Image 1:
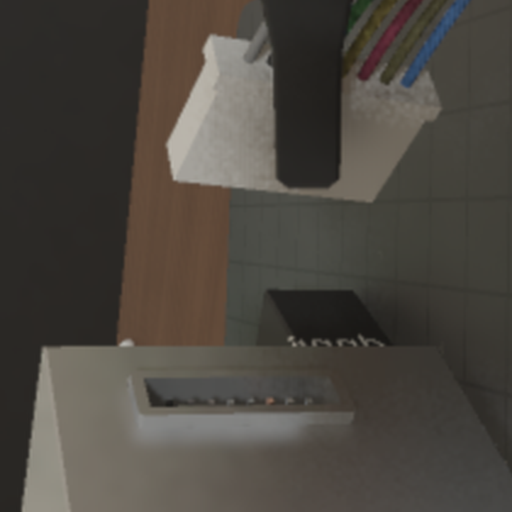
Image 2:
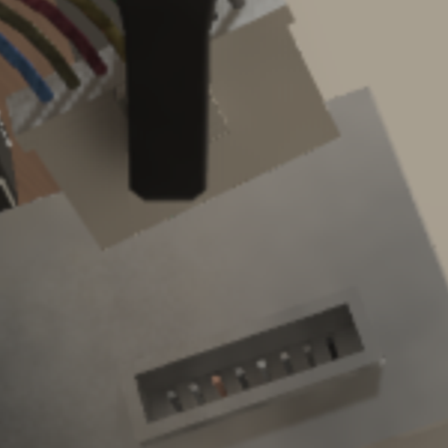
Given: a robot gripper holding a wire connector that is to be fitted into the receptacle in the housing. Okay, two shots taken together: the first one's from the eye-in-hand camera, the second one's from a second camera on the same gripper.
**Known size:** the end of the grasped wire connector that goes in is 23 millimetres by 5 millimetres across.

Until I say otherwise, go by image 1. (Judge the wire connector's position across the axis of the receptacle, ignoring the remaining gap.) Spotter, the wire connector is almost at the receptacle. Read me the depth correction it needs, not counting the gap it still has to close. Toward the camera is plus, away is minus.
-5.8 mm
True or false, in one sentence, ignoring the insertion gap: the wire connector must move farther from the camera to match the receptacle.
True, it must move farther from the camera.
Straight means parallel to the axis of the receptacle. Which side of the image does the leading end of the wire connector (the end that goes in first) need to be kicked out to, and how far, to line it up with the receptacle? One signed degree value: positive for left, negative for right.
-13.7°
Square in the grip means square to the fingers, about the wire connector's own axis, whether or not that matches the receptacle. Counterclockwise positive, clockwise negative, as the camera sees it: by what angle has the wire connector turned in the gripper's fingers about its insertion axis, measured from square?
13.2°
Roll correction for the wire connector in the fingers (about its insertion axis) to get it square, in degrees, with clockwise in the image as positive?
13.2°
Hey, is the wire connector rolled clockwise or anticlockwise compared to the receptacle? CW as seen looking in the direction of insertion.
anticlockwise
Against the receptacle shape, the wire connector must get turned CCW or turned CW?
CW
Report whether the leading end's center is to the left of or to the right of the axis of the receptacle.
left
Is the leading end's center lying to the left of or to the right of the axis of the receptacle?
left
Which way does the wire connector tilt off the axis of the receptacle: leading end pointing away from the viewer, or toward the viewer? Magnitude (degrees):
away, 17.0°
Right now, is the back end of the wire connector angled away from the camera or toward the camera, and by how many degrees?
Toward the camera, 17.0 degrees
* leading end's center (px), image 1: (270,175)
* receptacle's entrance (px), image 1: (243,391)
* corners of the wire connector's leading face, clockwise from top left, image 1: (166,146), (360,169), (370,204), (172,182)
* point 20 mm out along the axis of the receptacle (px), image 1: (272,247)
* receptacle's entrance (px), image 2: (248,362)
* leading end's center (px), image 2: (215,178)
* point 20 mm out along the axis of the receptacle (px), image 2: (215,290)
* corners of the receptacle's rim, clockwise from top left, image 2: (133,375), (347,302), (364,350), (147,424)
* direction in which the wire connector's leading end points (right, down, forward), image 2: [0.39, 0.69, 0.61]
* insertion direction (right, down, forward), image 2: [0.19, 0.48, 0.86]
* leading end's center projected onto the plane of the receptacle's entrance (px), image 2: (266,310)
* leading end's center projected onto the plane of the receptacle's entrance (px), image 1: (223,417)
